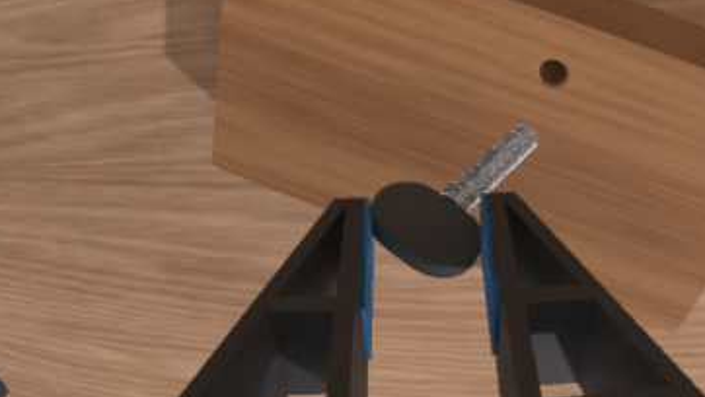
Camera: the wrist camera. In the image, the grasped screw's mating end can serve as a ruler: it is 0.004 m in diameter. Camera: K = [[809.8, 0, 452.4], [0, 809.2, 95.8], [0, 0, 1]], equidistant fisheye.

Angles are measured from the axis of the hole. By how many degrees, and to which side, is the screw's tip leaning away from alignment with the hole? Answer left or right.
20 degrees, right
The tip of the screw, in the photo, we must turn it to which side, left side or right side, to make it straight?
left
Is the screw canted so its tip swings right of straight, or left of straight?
Right
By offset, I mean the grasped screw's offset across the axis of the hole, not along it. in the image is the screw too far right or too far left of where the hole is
too far left
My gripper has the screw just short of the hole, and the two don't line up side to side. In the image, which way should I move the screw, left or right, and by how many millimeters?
Right, 1 mm
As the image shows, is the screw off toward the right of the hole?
No
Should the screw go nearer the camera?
No
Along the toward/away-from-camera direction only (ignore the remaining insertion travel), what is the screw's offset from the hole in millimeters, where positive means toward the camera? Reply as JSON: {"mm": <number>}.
{"mm": 2}
